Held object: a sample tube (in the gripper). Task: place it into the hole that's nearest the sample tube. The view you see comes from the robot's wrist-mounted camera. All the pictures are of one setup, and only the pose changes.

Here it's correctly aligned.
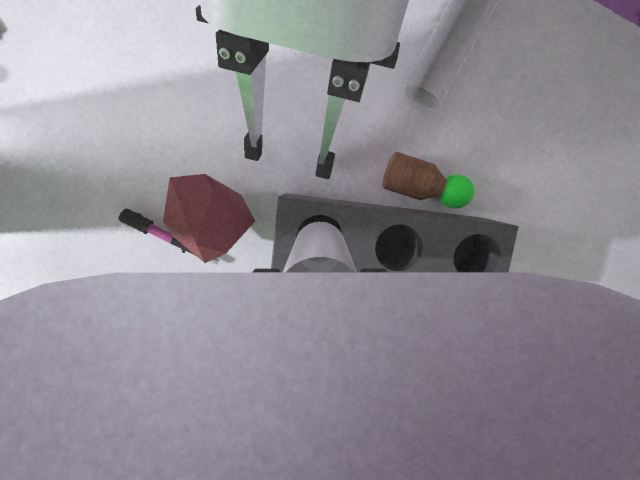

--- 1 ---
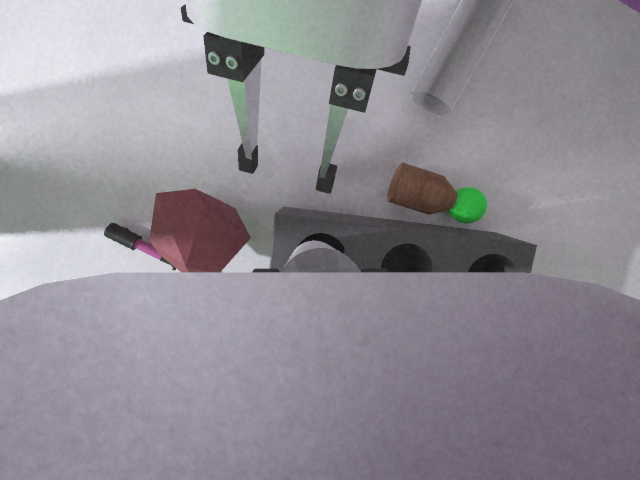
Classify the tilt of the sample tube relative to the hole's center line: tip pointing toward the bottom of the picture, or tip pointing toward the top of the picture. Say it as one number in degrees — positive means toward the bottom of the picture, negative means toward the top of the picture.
9

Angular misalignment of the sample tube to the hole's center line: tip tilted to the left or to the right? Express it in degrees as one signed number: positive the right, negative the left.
-2

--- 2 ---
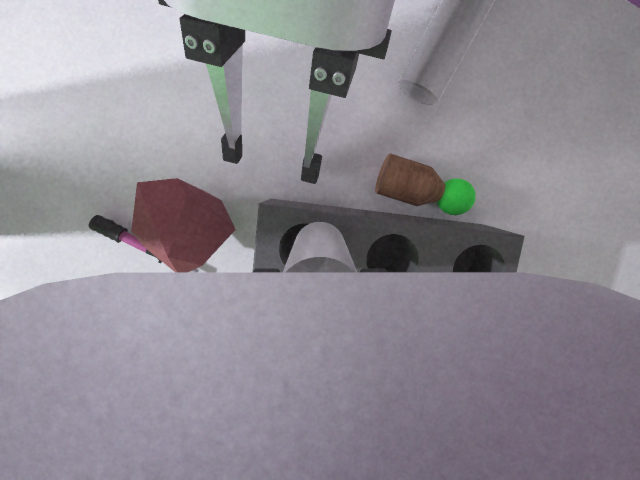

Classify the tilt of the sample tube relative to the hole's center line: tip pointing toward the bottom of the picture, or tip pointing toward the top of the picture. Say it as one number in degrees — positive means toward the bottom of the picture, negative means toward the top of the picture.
0

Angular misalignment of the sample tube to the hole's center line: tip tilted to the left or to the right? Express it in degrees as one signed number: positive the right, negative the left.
0

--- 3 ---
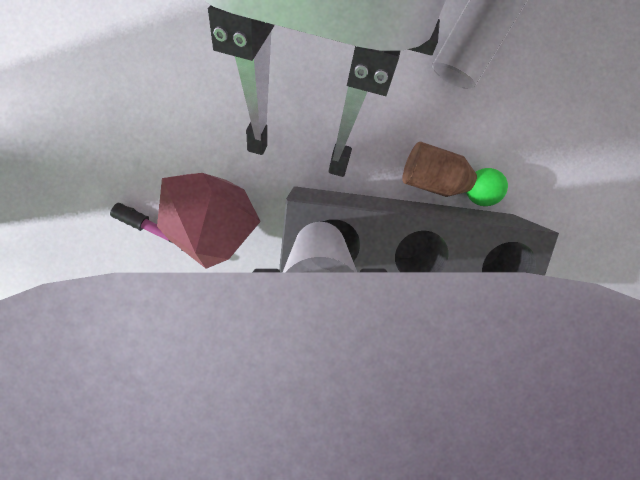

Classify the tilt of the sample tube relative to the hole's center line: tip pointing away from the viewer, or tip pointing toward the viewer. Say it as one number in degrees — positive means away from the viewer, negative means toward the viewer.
6

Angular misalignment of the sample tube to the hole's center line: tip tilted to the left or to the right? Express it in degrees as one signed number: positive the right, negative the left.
-1

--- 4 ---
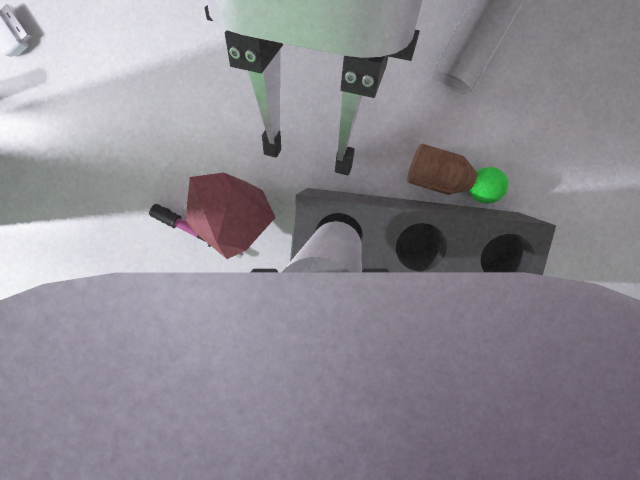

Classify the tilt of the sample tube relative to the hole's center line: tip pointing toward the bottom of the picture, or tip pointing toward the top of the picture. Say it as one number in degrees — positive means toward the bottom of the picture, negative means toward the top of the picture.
3

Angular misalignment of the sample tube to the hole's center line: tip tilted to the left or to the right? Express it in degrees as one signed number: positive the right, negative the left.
0

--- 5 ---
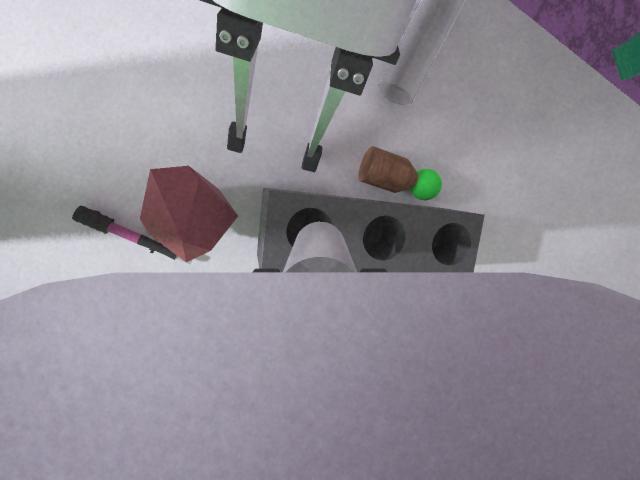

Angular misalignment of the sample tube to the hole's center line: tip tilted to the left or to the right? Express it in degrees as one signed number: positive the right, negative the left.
12

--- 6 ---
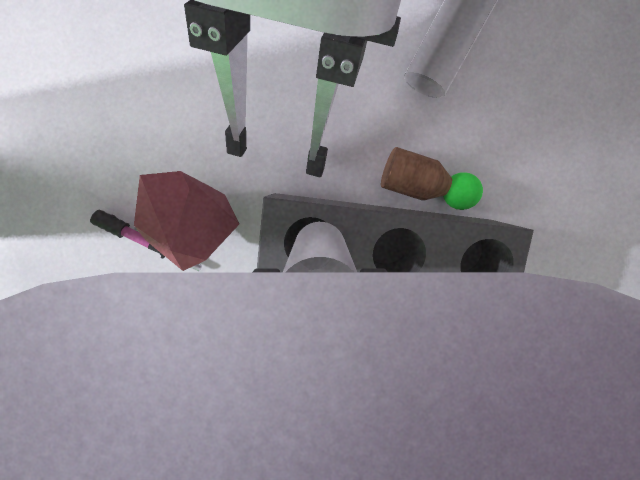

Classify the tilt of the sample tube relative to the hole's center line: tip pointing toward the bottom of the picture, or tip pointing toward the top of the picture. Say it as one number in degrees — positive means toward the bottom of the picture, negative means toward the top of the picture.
0

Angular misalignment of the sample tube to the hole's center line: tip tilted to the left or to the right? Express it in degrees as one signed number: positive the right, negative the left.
0

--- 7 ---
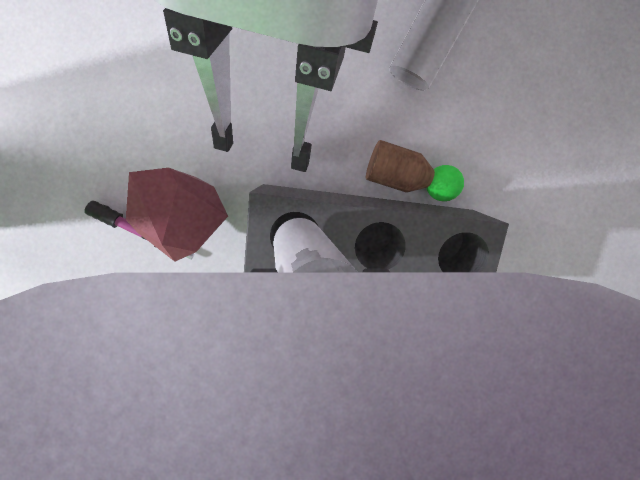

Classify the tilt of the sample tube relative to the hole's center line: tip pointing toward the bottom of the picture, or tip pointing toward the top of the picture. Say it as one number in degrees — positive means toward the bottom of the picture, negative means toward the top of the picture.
3

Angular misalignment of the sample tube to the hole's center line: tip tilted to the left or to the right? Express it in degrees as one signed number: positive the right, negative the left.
-9
